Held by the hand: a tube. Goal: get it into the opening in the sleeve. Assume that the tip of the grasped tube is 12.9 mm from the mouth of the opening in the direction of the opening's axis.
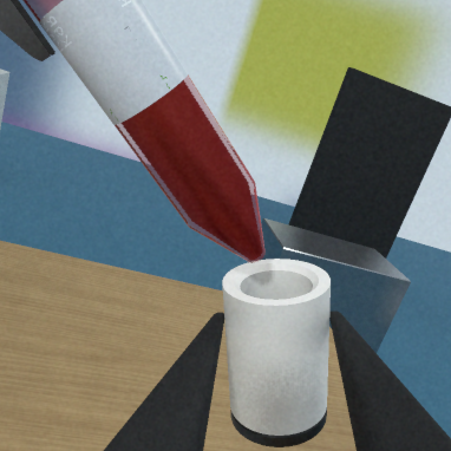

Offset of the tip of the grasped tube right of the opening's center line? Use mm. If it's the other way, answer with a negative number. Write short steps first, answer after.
Tip at [257, 256], opening at [276, 279]
Gap along the axis ≈ 12.9 mm
Pushed straight in, it lands at [258, 294]
Its miss has a component of 18.1 px left
Scale that way ≈ 3.07 px/mm
Offset = 18.1 / 3.07 = 5.9 mm
Answer: -5.9

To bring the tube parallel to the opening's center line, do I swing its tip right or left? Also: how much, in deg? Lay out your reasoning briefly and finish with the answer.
Tip at [257, 256]
50 mm back along its center line: [161, 115]
If it were straight, that would be at [251, 84]
The difference has a component of 89.3 px left
At about 3.76 px/mm, that's 89.3 / 3.76 = 23.8 mm
Its back end leans asin(23.8 / 50) = 28° that way, so its tip points right
Answer: Left, 28 degrees

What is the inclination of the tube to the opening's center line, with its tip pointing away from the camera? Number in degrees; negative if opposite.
8

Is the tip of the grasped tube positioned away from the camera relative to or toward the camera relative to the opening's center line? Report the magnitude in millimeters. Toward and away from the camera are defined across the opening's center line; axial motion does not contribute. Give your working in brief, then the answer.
Tip at [257, 256], opening at [276, 279]
Gap along the axis ≈ 12.9 mm
Pushed straight in, it lands at [258, 294]
Its miss has a component of 13.9 px toward the camera
Scale that way ≈ 1.36 px/mm
Offset = 13.9 / 1.36 = 10.2 mm
Answer: Toward, 10.2 mm
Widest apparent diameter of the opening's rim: 73 px
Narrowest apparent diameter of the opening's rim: 31 px
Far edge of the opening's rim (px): [275, 265]
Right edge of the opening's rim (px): [312, 278]
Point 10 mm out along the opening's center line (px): [275, 252]
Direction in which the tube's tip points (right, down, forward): [0.51, 0.74, 0.44]
